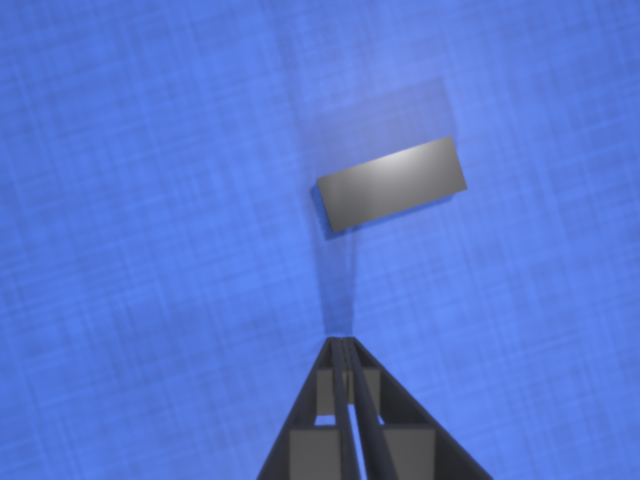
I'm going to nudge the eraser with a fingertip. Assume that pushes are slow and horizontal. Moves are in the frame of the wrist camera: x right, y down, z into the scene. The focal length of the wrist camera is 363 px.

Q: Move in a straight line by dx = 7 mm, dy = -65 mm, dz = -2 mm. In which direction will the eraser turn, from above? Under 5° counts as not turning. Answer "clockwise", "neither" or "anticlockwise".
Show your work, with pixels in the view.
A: The push goes from (340, 350) to (358, 181).
In the view, it goes mostly up.
The center of mass is at (389, 185).
The push's line passes left of the center of mass.
Pushing up, left of the center of mass, turns it clockwise.
Answer: clockwise
